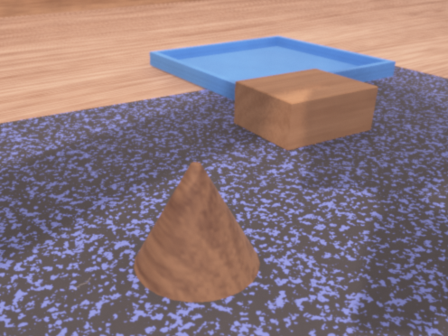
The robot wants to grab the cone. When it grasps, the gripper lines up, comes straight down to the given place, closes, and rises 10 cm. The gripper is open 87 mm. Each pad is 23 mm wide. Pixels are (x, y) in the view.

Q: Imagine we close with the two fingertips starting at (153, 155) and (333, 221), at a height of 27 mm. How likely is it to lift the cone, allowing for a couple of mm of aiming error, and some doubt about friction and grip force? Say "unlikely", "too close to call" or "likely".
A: unlikely
